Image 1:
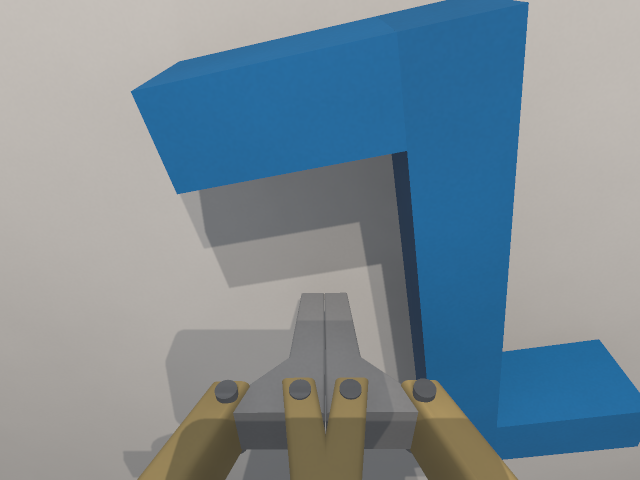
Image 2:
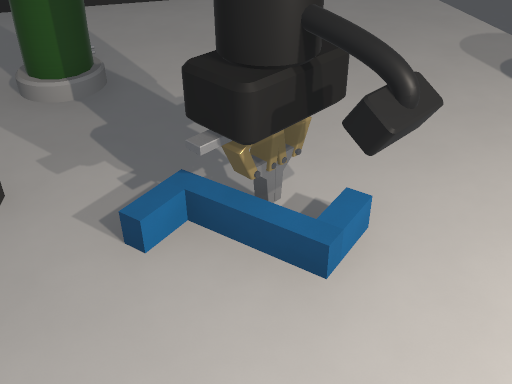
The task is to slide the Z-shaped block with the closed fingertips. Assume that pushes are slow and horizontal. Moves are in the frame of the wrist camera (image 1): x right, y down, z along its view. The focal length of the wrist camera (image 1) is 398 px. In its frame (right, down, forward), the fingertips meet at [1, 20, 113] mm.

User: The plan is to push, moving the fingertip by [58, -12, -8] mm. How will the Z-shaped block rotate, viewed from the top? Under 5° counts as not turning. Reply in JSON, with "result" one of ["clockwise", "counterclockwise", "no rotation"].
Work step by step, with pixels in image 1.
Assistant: The push goes from [324, 311] to [545, 272].
In image 1, it goes mostly right.
The center of mass is at [448, 287]. Projected to the push's height, it's at [443, 276].
The push's line passes below the center of mass.
Pushing right, below the center of mass, turns it counterclockwise.
Answer: {"result": "counterclockwise"}
